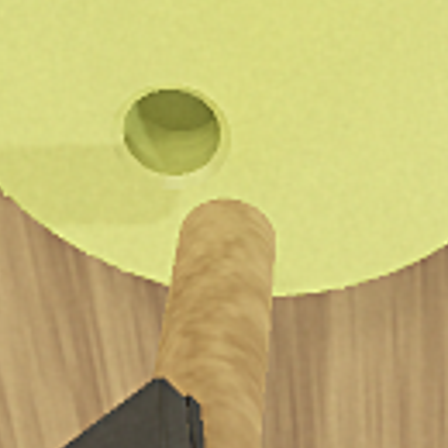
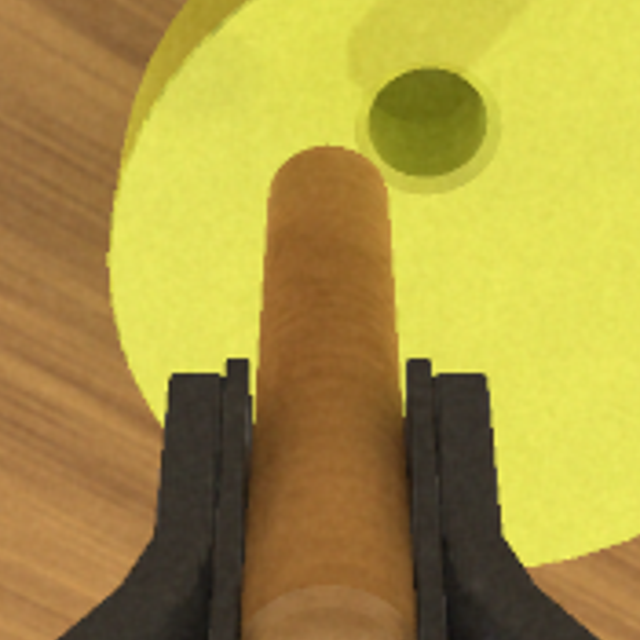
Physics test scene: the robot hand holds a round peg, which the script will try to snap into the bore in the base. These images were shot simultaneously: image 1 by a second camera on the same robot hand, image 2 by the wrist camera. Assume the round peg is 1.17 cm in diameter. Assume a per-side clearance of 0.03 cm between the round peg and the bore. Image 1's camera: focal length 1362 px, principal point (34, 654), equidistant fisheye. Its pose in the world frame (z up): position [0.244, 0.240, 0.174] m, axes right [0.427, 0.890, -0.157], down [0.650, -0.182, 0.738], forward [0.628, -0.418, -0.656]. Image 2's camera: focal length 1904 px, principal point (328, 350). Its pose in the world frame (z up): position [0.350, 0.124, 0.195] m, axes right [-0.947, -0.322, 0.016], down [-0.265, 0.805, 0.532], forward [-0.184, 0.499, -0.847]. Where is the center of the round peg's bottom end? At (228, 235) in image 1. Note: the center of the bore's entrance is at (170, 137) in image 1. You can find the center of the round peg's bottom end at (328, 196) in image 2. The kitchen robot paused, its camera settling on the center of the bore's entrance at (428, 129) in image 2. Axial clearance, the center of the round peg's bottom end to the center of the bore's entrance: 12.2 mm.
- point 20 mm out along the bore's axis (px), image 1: (157, 213)
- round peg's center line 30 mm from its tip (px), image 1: (208, 389)
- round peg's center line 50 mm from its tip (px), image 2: (328, 483)
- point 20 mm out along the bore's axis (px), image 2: (441, 222)
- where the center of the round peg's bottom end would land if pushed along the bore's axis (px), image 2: (326, 141)
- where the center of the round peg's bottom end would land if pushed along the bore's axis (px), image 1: (232, 188)

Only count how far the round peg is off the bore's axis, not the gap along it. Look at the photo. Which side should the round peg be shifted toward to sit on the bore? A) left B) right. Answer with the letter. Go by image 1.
A

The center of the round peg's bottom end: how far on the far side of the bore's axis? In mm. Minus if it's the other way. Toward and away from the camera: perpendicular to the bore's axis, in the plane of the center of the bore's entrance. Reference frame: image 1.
6.1

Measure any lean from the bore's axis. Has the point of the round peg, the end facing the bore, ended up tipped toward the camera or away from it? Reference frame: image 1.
Toward the camera

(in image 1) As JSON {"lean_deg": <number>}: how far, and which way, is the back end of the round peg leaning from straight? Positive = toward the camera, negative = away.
{"lean_deg": -2}

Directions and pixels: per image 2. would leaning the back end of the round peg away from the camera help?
yes

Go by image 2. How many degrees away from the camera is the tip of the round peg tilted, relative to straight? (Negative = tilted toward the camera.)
2°

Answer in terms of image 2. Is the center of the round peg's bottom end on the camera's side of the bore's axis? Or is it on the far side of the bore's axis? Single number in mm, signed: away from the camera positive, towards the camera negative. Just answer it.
0.4
